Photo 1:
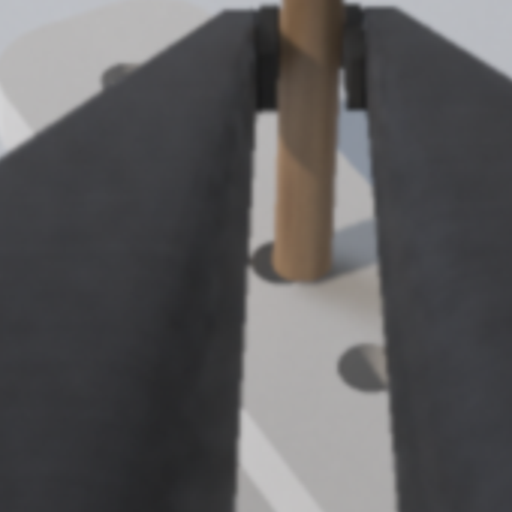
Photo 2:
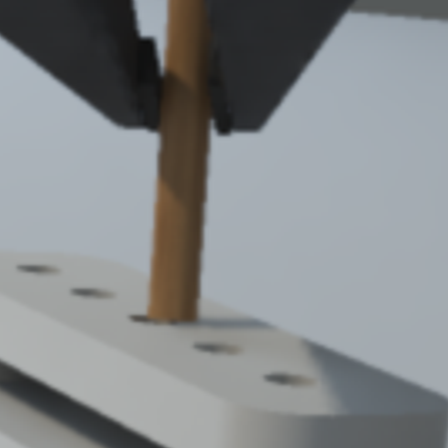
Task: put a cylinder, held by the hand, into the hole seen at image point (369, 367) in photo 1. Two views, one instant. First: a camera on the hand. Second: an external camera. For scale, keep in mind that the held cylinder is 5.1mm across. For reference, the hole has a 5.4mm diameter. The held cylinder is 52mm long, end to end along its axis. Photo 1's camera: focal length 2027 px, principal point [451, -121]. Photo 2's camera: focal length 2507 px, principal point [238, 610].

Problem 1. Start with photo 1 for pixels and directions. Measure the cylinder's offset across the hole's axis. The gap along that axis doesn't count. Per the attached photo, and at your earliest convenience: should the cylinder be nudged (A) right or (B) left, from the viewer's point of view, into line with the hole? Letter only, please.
A

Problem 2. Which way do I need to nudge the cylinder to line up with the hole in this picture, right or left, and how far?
Right, 6.5 mm

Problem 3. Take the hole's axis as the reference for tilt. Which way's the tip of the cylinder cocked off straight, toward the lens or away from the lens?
Toward

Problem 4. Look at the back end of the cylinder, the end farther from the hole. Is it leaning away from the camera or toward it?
Away

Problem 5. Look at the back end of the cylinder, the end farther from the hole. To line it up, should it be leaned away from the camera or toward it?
Toward it

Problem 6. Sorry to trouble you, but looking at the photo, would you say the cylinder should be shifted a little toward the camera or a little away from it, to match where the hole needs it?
toward

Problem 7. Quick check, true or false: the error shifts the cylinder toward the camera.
False

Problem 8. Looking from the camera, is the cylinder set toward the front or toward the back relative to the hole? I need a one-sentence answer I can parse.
It is set toward the back.

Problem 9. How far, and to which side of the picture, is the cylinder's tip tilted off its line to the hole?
2° to the right
